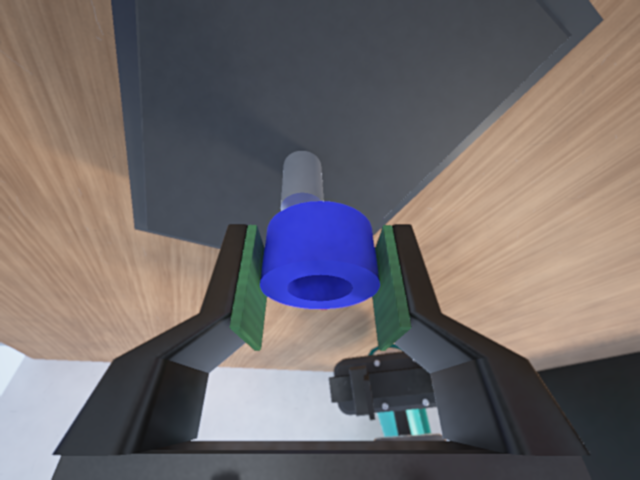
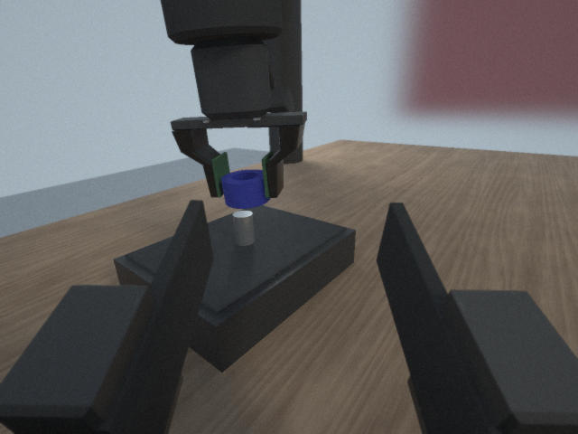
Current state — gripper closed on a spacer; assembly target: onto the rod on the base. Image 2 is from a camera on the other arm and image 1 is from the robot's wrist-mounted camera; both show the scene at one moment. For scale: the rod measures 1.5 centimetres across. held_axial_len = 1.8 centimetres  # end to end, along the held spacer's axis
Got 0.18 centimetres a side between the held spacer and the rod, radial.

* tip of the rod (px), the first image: (302, 209)
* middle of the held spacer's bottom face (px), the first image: (319, 236)
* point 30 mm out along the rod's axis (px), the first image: (302, 286)
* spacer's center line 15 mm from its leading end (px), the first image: (319, 278)
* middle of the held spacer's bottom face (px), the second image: (248, 200)
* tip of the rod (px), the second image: (242, 213)
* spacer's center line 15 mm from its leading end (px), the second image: (245, 180)
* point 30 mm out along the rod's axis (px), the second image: (239, 175)
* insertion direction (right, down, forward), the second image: [0.02, 0.93, 0.37]
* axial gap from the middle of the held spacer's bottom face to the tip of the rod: 11.7 mm
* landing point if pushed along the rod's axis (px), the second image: (249, 214)
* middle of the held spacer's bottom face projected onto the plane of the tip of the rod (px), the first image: (318, 210)
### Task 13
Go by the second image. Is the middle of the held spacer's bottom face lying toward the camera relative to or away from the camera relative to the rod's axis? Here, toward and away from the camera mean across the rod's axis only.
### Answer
toward
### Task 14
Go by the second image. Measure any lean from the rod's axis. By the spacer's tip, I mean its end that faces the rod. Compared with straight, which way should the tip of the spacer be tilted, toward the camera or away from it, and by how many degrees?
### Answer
Toward the camera, 3°
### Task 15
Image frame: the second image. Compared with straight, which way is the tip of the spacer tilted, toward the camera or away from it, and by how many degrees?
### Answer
Away from the camera, 3°
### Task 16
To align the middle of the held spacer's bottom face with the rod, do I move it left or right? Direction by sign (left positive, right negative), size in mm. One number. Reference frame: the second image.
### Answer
4.8
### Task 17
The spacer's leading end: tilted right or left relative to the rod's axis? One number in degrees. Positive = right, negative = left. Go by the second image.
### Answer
3
